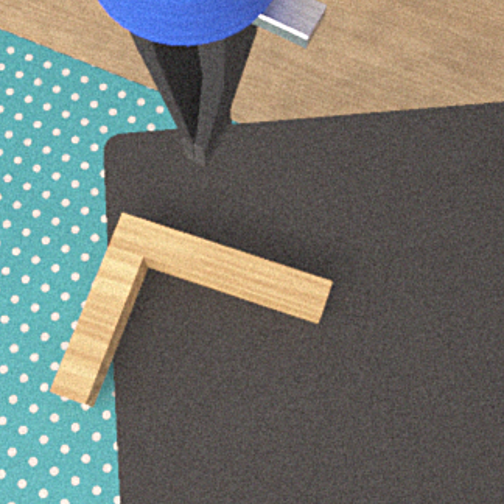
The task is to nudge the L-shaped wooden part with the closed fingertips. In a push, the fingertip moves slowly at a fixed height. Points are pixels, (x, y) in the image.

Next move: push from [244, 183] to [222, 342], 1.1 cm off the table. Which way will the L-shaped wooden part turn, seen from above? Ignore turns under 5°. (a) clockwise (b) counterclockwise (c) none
a
